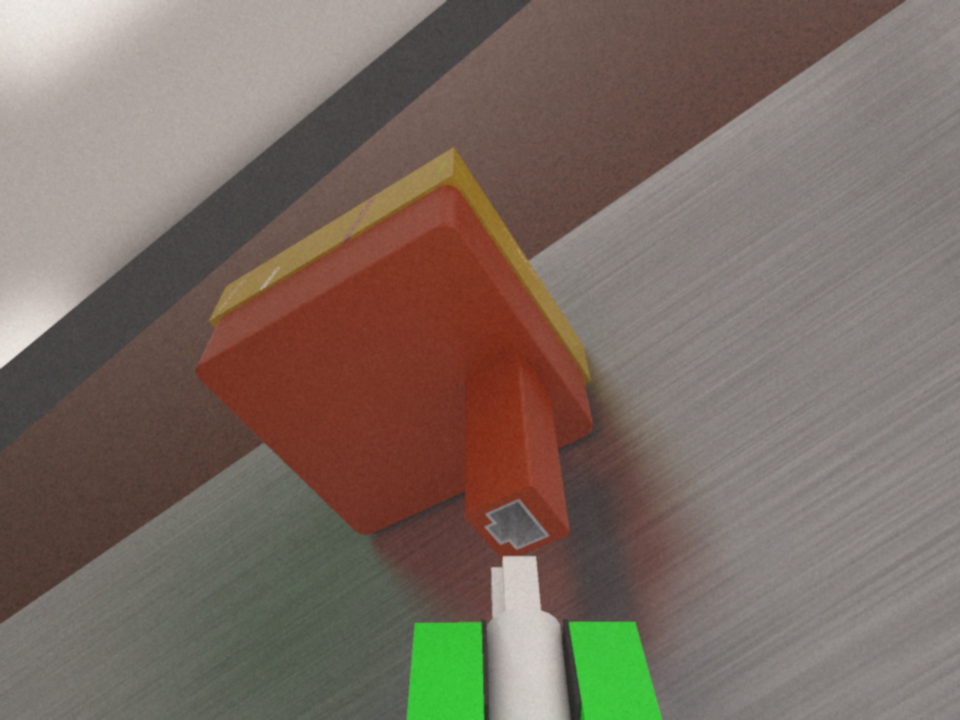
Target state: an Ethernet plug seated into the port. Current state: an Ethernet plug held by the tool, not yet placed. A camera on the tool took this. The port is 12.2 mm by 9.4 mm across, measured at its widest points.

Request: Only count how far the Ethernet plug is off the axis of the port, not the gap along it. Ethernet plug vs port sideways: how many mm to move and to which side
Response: 0.6 mm, right
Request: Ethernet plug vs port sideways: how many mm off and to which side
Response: 0.6 mm, left
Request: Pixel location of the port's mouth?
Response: (517, 524)
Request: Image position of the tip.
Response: (518, 574)
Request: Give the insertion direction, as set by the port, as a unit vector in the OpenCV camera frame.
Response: [-0.01, -0.57, 0.82]
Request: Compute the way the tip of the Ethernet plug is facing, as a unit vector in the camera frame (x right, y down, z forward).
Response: [-0.01, -0.57, 0.82]
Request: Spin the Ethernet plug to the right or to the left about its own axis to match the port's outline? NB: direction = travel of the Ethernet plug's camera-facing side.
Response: Left
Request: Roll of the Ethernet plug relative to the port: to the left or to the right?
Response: Right
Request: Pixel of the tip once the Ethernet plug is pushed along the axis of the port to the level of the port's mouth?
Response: (514, 526)
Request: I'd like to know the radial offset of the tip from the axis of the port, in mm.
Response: 0.7 mm
